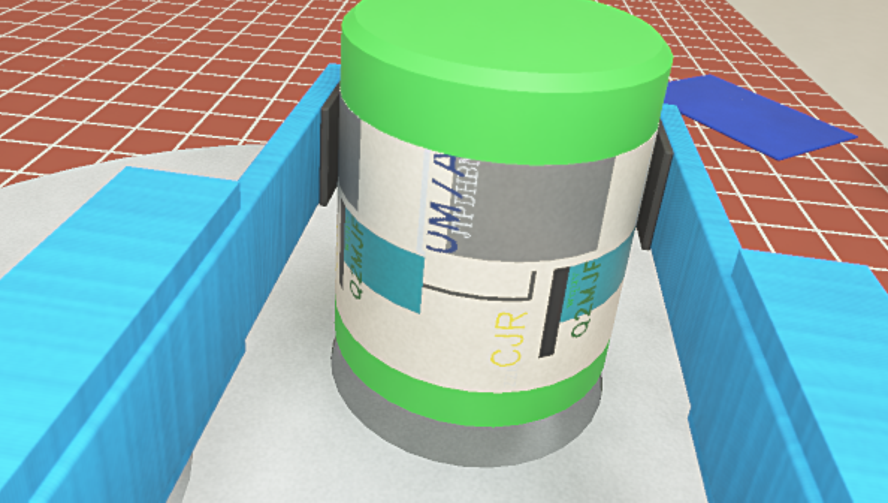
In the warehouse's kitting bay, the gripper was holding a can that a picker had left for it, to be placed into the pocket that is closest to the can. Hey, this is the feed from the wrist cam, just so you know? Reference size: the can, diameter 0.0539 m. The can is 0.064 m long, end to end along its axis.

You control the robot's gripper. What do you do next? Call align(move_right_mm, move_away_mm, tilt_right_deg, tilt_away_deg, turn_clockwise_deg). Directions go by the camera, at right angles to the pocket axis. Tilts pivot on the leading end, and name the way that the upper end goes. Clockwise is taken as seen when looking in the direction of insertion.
align(0.1, 0.0, 0, 0, 0)

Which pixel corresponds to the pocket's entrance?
(466, 356)

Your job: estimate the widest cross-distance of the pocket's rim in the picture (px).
273

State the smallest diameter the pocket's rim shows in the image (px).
188

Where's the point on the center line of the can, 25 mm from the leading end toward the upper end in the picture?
(482, 223)

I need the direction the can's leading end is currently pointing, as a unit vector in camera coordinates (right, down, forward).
[-0.08, 0.90, 0.43]

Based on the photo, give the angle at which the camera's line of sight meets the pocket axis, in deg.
49

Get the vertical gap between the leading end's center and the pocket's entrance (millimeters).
6.7

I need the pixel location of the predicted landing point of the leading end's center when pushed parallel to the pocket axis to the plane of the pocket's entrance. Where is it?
(466, 356)

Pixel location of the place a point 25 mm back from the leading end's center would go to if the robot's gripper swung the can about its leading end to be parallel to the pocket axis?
(483, 224)

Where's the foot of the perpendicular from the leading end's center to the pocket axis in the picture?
(470, 330)
